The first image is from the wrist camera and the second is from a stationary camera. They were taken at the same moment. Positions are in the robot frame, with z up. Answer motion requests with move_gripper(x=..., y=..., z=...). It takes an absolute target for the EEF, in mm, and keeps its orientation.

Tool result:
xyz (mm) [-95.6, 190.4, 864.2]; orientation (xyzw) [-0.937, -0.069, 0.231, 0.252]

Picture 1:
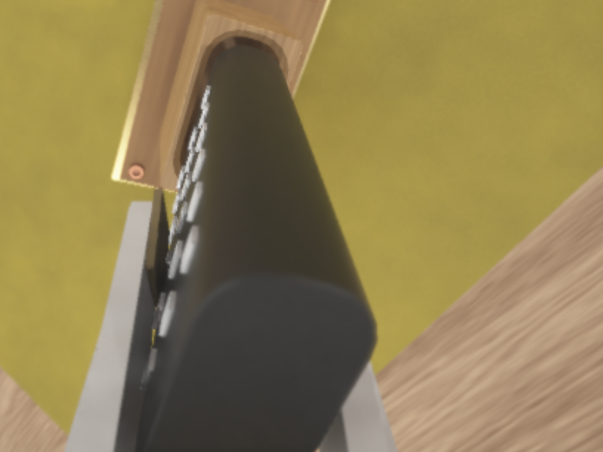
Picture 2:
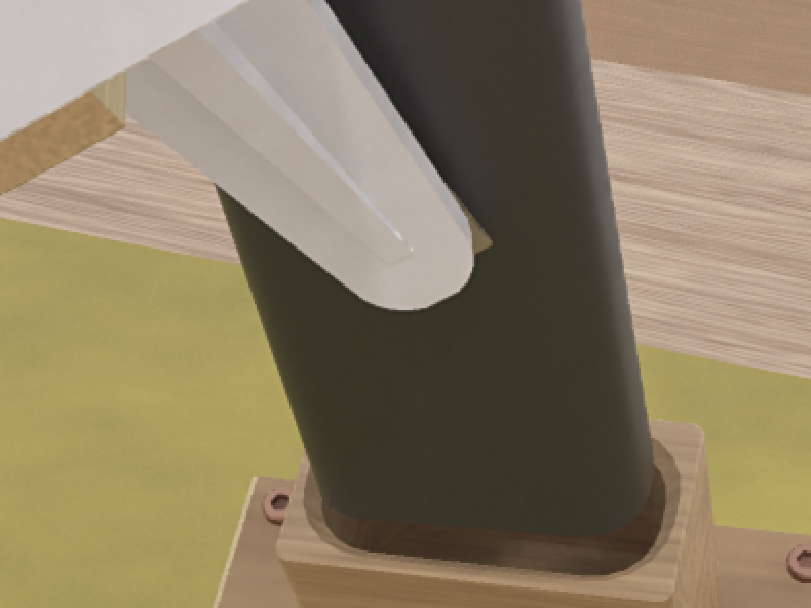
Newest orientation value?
[-0.937, -0.069, 0.231, 0.252]

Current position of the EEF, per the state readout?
[-95.6, 190.4, 864.2]
